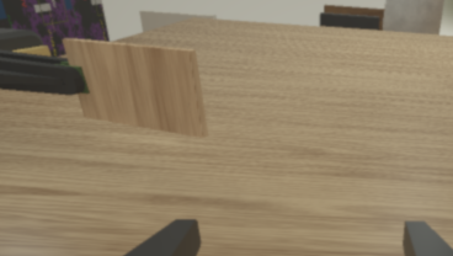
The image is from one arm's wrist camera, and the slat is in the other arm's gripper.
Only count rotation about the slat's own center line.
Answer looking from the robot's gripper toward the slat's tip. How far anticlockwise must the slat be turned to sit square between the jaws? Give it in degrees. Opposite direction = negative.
-3
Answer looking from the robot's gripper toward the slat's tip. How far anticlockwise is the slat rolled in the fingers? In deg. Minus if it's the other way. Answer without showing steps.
3
